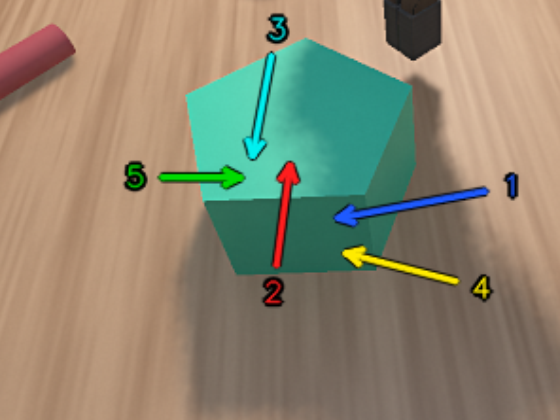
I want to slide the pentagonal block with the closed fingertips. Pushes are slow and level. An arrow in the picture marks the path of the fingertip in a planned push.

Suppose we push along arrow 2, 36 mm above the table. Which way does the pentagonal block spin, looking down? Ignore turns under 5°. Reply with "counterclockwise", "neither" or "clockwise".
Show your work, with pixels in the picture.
The push goes from (276, 265) to (290, 165).
In the picture, it goes mostly up.
The center of mass is at (305, 158). Projected to the push's height, it's at (298, 129).
The push's line passes through the center of mass.
Pushing up, through the center of mass, slides it with almost no turn.
Answer: neither
